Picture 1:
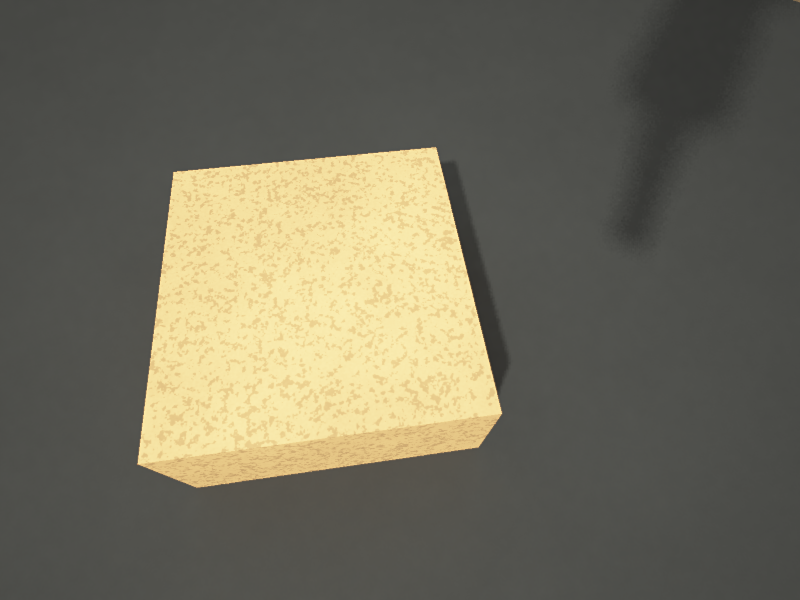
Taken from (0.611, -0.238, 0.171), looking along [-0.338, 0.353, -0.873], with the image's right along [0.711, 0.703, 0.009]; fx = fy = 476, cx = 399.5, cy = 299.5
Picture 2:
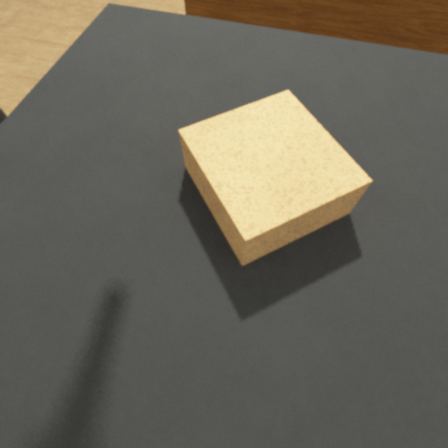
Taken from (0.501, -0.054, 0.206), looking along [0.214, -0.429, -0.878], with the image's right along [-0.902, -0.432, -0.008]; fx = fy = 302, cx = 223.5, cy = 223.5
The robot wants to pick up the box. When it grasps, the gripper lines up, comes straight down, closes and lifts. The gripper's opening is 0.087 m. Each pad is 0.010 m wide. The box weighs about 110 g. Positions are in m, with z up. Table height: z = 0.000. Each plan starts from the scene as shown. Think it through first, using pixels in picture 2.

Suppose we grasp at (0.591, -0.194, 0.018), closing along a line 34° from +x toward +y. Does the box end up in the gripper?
Open fingertips: (145, 162) and (252, 149)
Their height above the table: 0.018 m
Way in: a finger hits the box at (258, 132).
Answer: No

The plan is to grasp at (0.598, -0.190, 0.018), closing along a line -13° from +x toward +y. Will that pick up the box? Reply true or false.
Open fingertips: (152, 132) and (232, 184)
Their height above the table: 0.018 m
Way in: a finger hits the box at (229, 170).
Answer: false
